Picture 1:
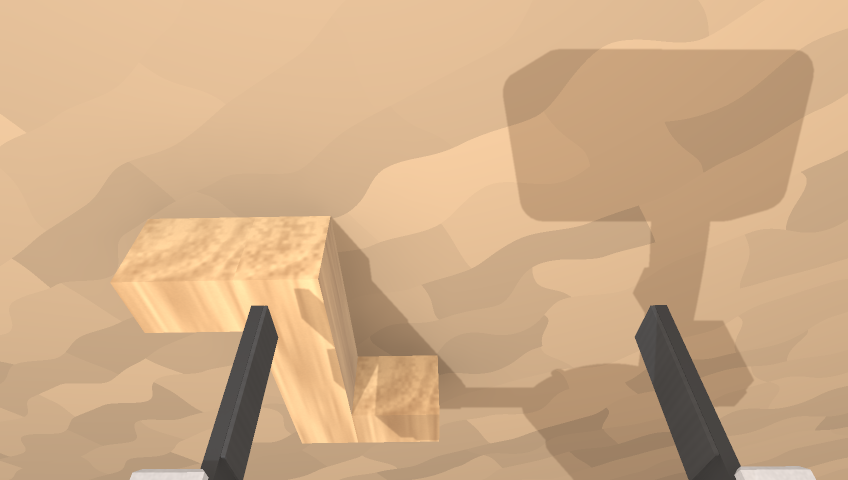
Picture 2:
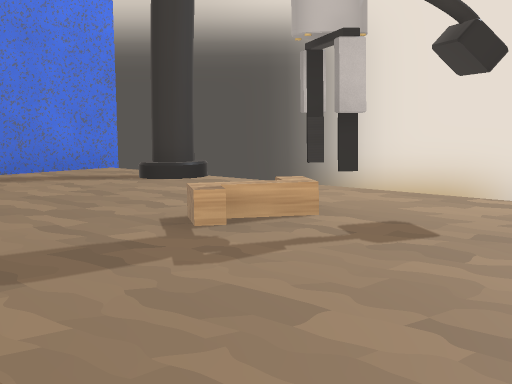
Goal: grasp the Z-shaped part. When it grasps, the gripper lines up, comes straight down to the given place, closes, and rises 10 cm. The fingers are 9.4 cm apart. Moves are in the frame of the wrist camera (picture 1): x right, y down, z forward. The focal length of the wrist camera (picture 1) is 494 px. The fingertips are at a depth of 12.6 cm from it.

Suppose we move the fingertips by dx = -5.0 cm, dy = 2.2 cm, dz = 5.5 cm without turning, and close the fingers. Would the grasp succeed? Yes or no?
Yes

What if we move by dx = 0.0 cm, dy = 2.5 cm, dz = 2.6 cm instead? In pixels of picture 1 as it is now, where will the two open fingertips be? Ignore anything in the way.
[299, 388] and [605, 387]

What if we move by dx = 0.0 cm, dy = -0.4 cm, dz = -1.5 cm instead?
[253, 313] and [670, 313]

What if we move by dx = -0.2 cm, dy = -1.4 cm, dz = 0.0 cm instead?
[266, 266] and [635, 266]

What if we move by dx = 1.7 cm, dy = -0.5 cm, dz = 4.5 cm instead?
[361, 284] and [632, 284]

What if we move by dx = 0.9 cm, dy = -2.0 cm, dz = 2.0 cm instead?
[323, 242] and [642, 242]

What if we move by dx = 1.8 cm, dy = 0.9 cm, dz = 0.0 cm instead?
[344, 355] and [712, 355]
